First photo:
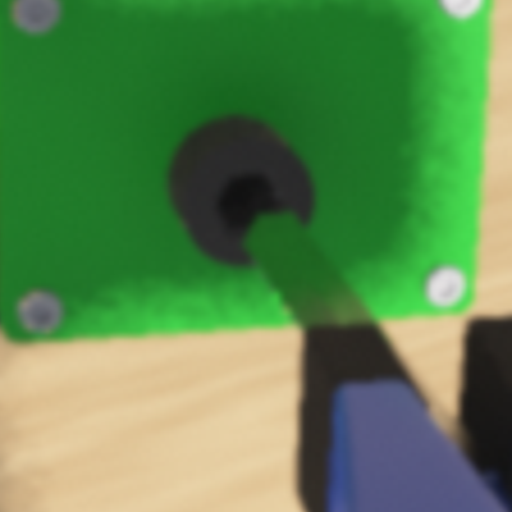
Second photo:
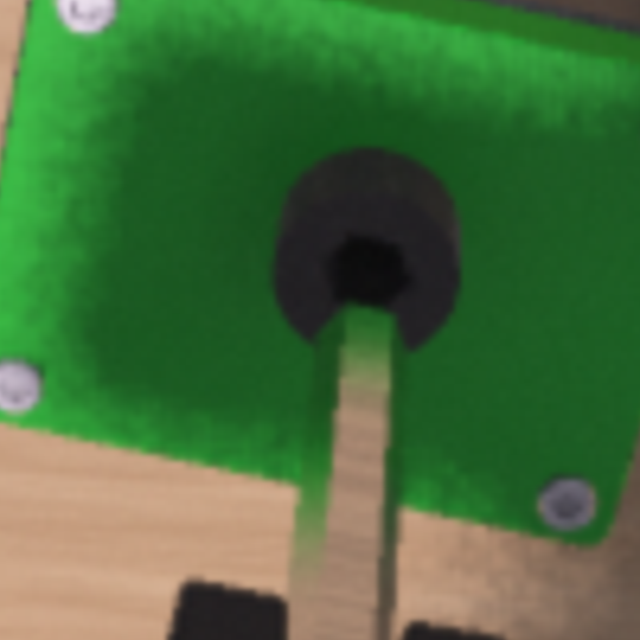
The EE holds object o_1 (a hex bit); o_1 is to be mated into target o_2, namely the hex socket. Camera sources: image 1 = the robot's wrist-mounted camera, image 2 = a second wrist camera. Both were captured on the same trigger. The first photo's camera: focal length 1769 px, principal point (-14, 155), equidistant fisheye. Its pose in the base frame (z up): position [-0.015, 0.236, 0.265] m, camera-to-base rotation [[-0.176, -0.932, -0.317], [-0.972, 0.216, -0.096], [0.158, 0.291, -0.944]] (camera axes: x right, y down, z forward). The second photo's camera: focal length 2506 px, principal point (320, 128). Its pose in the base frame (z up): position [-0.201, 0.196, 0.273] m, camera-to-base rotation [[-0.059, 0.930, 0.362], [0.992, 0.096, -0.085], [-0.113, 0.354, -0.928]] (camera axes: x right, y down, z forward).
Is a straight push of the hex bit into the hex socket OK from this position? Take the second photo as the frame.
Yes. It's lined up and straight, so push it straight in.
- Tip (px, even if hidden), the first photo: (274, 240)
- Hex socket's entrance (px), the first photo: (249, 203)
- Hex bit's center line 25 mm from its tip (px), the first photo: (329, 315)
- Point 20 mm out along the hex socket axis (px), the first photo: (286, 256)
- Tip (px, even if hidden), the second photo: (362, 341)
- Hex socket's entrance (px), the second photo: (366, 278)
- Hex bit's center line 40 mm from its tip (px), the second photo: (342, 577)
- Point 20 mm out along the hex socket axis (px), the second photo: (359, 373)
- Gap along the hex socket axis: 13.9 mm
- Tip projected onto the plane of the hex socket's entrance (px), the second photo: (366, 276)
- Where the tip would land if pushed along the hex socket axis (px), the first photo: (249, 204)
